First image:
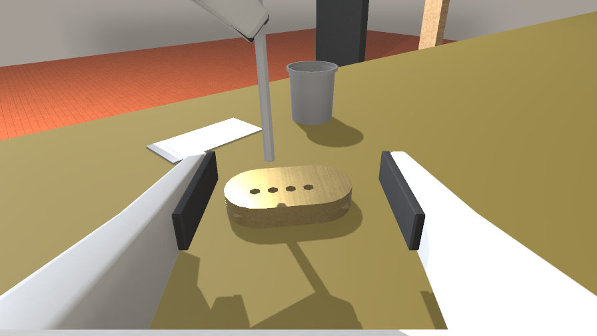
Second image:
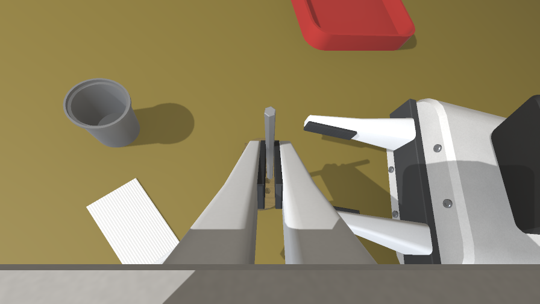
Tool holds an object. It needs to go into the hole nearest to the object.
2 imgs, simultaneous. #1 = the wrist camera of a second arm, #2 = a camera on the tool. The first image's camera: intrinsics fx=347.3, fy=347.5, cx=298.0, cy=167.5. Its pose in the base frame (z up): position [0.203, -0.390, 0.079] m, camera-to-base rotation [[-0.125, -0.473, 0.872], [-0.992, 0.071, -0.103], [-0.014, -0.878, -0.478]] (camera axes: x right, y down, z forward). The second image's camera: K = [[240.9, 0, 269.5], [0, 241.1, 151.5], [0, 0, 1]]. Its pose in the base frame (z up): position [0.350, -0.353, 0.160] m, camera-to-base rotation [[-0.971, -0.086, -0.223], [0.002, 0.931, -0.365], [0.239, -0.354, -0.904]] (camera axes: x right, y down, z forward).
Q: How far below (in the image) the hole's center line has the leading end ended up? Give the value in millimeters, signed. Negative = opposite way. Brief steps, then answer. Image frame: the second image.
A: Leading end at (270, 176), hole at (267, 180)
Gap along the axis ≈ 11.9 mm
Pushed straight in, it lands at (265, 181)
Its miss has a component of 0.7 px down in the image
Scale that way ≈ 1.48 px/mm
Offset = 0.7 / 1.48 = 0.5 mm
So: 0.5
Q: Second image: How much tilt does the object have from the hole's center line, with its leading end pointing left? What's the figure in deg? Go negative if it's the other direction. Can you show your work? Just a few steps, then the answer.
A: Leading end at (270, 176)
50 mm back along its center line: (270, 146)
If it were straight, that would be at (298, 145)
The difference has a component of 27.2 px left
At about 2.27 px/mm, that's 27.2 / 2.27 = 12.0 mm
Its rear end leans asin(12.0 / 50) = 14° that way, so its leading end points right
So: -14
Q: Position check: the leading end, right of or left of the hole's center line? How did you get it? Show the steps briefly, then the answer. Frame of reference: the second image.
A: Leading end at (270, 176), hole at (267, 180)
Gap along the axis ≈ 11.9 mm
Pushed straight in, it lands at (265, 181)
Its miss has a component of 1.9 px left
Scale that way ≈ 1.48 px/mm
Offset = 1.9 / 1.48 = 1.3 mm
So: Left
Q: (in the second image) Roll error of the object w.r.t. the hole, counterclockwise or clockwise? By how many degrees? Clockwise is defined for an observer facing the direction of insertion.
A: Hard to tell from this view: somewhere between 0 degrees and 42 degrees counterclockwise. A closer look or another angle would help.
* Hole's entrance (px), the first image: (272, 190)
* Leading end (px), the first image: (269, 160)
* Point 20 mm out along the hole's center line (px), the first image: (270, 141)
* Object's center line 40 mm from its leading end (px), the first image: (260, 44)
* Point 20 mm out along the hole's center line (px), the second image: (275, 172)
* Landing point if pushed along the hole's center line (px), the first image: (271, 188)
